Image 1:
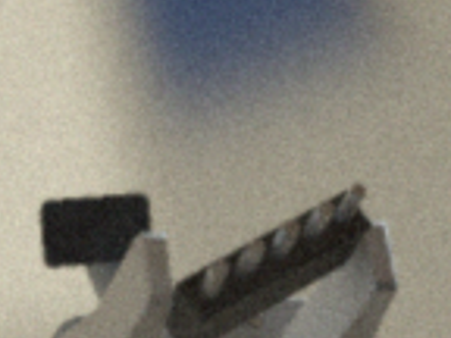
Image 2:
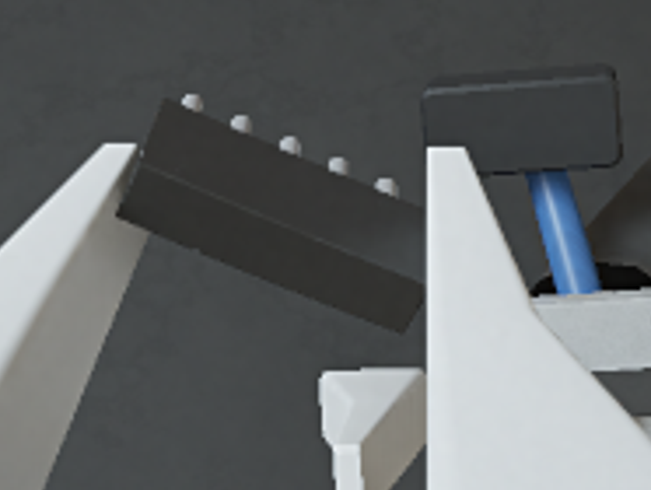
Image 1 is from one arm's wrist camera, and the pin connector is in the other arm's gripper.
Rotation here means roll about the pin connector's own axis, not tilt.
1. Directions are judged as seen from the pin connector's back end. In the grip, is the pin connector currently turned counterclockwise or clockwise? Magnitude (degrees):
27 degrees clockwise
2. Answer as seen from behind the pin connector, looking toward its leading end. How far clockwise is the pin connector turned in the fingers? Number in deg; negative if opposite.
27
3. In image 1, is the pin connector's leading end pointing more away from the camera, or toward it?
toward
